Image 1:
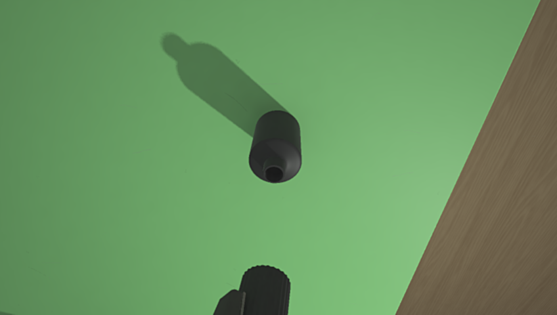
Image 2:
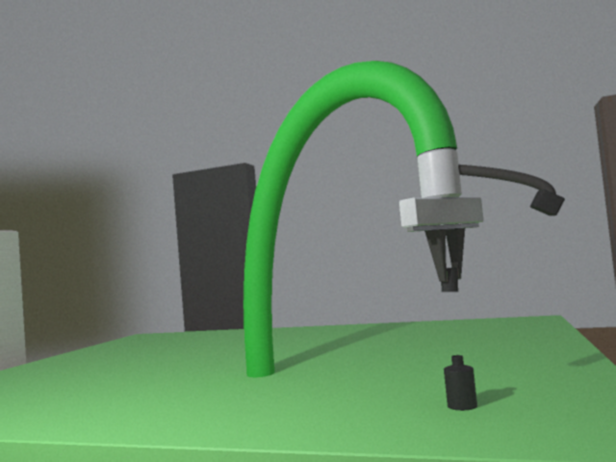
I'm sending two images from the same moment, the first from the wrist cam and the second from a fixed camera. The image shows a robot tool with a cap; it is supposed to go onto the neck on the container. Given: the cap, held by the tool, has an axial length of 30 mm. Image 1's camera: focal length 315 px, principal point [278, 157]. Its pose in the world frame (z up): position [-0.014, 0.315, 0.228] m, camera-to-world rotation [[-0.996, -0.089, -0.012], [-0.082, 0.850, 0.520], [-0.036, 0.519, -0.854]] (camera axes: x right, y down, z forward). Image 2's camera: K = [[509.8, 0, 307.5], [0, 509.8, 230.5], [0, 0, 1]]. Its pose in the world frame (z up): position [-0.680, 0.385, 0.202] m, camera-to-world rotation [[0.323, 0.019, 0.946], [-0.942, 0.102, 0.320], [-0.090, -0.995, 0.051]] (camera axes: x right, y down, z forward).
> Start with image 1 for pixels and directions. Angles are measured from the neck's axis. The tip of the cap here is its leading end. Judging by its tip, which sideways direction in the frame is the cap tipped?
Right
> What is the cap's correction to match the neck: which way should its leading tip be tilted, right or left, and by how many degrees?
Left, 5 degrees
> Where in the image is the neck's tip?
[274, 174]
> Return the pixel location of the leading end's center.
[266, 282]
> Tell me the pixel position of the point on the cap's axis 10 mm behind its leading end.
[262, 303]
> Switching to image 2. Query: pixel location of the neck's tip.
[457, 356]
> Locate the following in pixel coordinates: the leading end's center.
[449, 291]
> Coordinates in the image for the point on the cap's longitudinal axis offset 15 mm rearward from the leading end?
[449, 279]
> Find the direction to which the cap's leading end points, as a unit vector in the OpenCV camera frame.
[0.01, 0.99, -0.11]
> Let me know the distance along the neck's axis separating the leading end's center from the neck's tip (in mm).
80.2
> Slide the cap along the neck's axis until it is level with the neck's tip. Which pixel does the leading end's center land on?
[456, 356]
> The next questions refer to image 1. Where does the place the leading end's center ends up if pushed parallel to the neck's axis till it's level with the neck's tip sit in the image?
[274, 175]
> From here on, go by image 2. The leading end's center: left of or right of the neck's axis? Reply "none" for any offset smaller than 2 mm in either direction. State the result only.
none
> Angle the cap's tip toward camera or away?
away
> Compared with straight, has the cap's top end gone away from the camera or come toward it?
Away
